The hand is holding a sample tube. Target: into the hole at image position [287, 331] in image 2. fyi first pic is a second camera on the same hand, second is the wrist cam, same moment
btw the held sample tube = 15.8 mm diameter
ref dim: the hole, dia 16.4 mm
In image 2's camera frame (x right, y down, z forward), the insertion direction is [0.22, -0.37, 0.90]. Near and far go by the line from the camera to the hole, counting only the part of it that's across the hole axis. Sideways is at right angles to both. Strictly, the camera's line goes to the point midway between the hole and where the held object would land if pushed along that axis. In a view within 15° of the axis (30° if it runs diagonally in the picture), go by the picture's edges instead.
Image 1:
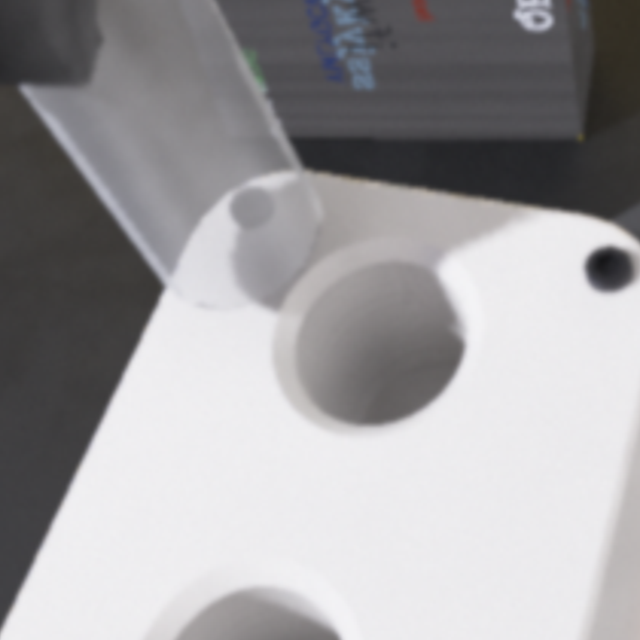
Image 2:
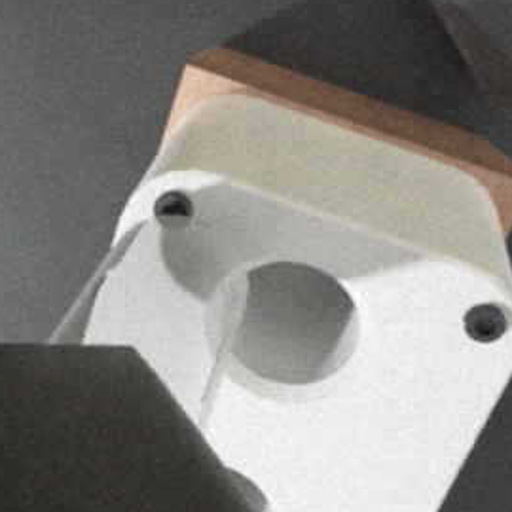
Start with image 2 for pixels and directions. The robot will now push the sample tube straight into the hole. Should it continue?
No. Swing the sample tube's back end 2 degrees away from the camera, pivoting on its leading end. Move the sample tube 13 mm right and 5 mm away from the camera. Then guide it straight in.
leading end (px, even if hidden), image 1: (242, 239)
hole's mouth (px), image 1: (375, 332)
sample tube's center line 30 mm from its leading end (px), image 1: (107, 23)
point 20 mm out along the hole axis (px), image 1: (307, 214)
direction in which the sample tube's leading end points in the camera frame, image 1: [0.24, 0.65, 0.72]
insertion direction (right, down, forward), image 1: [0.23, 0.61, 0.75]
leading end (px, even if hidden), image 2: (178, 278)
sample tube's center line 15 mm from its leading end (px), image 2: (146, 344)
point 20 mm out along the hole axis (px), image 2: (268, 436)
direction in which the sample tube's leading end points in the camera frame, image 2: [0.22, -0.33, 0.92]
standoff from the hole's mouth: 5 mm
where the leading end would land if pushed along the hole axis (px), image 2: (186, 259)
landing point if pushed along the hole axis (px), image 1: (259, 265)
